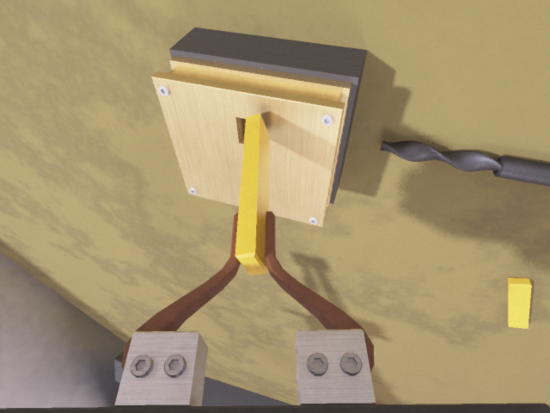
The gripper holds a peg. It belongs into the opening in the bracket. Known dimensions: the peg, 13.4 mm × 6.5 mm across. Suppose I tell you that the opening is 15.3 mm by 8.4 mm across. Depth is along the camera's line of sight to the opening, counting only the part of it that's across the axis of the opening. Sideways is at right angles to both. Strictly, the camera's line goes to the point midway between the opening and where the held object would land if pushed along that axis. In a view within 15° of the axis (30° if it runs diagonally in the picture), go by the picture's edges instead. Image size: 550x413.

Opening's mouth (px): [245, 132]
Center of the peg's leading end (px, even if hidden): [258, 126]
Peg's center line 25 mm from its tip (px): [256, 165]
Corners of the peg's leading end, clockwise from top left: [248, 116], [259, 114], [267, 134], [257, 137]
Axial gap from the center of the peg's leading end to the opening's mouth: 4.2 mm
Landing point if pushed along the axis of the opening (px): [261, 120]
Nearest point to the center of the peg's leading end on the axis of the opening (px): [242, 137]
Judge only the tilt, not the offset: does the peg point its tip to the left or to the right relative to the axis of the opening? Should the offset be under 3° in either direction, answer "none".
Left
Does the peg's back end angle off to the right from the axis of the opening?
Yes
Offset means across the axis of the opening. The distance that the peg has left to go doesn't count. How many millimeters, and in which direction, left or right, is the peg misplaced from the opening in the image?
3.6 mm, right
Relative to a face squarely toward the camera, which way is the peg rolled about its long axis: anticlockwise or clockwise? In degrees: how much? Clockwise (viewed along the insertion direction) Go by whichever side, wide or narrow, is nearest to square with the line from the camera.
21° anticlockwise
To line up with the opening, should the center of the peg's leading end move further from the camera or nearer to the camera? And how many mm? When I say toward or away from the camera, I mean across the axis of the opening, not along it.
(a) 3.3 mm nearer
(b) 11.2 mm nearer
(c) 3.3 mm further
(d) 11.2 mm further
d
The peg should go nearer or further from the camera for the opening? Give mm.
Further, 11.2 mm.
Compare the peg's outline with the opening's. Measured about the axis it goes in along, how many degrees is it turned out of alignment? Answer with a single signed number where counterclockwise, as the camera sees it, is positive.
+16 degrees
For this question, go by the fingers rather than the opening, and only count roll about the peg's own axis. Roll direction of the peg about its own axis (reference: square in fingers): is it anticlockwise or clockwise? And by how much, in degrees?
16° anticlockwise
